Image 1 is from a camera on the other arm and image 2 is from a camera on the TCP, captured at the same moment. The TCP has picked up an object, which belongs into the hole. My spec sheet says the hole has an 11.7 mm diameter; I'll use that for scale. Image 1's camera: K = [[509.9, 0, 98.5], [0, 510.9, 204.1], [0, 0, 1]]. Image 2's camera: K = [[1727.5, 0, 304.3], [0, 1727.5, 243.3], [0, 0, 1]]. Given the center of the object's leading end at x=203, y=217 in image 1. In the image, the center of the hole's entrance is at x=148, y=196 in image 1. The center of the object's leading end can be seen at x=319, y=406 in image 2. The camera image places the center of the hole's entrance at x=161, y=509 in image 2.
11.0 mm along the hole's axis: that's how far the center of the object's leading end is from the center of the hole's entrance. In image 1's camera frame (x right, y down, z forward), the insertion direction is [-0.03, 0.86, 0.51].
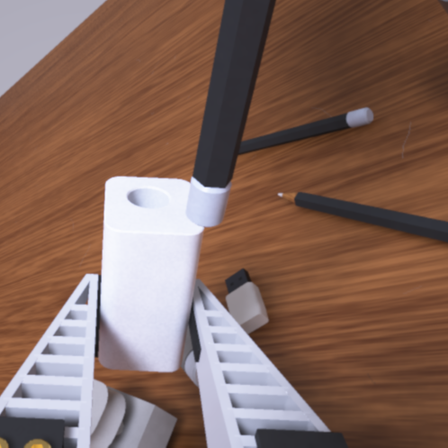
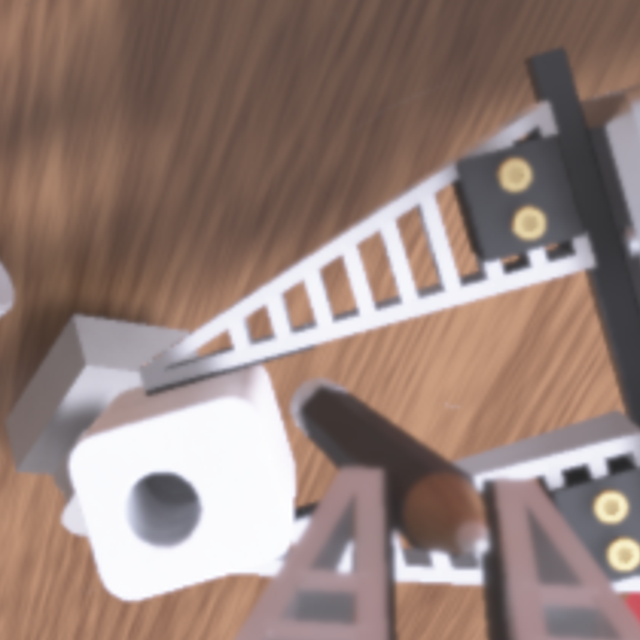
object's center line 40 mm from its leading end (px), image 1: x=241, y=40
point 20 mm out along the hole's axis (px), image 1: x=155, y=130
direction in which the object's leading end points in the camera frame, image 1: [-0.04, 0.79, 0.62]
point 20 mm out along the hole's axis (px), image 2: x=149, y=539
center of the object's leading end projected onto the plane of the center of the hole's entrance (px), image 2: x=319, y=395
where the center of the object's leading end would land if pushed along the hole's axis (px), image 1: x=197, y=257
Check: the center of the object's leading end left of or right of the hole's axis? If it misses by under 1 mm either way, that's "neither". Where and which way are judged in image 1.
right
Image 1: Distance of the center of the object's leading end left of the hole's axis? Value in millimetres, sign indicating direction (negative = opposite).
-14.0
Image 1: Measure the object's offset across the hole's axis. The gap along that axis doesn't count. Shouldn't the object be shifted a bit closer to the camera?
No
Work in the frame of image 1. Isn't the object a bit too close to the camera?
Yes
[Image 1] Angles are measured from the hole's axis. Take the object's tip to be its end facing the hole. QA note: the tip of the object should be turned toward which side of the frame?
Right
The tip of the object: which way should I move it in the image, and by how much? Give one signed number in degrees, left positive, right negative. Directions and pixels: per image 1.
-2°
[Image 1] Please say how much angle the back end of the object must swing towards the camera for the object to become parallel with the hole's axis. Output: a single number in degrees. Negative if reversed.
-7
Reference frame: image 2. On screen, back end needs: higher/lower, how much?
Lower, 3°
